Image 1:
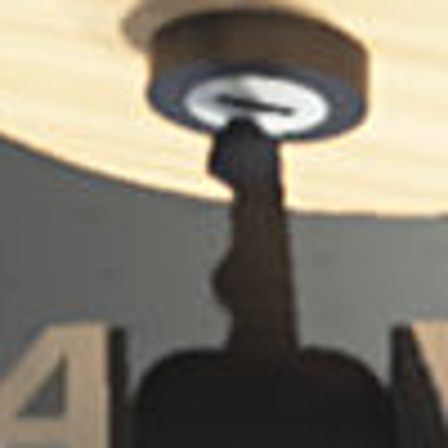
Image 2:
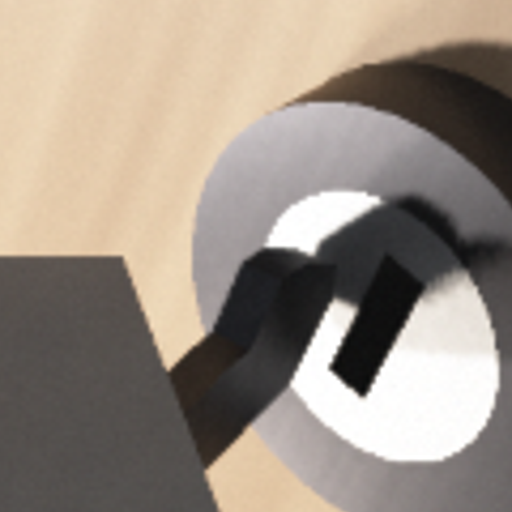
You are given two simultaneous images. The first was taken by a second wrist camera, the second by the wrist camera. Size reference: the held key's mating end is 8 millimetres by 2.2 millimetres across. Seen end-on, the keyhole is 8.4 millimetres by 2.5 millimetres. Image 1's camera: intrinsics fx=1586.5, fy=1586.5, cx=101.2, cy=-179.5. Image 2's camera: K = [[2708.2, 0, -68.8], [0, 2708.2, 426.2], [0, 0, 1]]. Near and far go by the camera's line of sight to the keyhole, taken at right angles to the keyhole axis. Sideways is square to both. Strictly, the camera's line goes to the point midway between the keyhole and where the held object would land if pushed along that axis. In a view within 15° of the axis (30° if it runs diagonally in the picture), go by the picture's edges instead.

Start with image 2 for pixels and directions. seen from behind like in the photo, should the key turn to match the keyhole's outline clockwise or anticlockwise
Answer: clockwise
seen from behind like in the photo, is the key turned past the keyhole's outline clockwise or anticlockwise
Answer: anticlockwise
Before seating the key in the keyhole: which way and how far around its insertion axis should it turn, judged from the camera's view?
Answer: clockwise 14°
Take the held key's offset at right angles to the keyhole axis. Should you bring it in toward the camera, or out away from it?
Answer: In toward the camera
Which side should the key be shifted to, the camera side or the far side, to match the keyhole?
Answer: The camera side, 1.1 mm.
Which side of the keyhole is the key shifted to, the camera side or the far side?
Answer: The far side, 1.1 mm.
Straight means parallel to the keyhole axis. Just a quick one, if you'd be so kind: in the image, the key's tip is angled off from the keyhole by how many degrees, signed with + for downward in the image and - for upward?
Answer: -10°
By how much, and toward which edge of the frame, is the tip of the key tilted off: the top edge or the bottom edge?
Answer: 10° toward the top edge
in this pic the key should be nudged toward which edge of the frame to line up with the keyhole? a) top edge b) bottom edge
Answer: b
